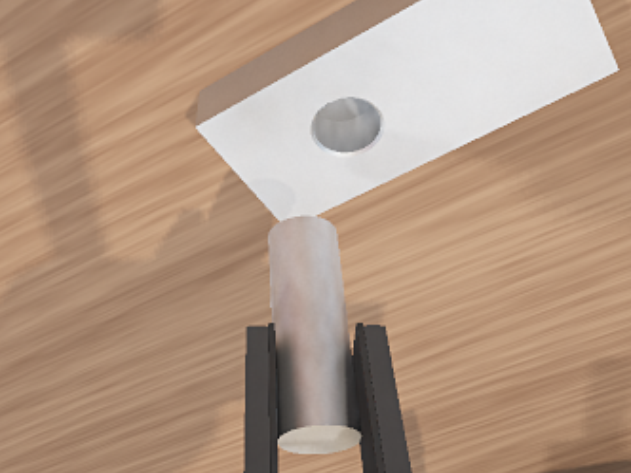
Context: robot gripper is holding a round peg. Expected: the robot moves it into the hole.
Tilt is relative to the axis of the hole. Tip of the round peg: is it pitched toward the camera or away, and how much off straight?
Toward, 11°

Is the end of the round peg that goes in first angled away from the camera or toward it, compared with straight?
toward

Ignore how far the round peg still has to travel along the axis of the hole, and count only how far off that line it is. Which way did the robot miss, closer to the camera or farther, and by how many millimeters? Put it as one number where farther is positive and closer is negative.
+6.2 mm

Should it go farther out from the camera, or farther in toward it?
Farther in toward the camera, 6.2 mm.

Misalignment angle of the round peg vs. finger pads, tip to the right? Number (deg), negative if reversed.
-2
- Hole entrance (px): [347, 128]
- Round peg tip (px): [302, 235]
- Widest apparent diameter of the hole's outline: 68 px
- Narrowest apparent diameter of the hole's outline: 54 px
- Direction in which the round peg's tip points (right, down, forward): [-0.04, -0.74, 0.67]
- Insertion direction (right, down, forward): [-0.01, -0.60, 0.80]
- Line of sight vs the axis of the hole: 37°
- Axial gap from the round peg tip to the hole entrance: 2.82 cm
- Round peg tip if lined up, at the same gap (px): [361, 207]
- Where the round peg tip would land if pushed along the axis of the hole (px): [296, 154]
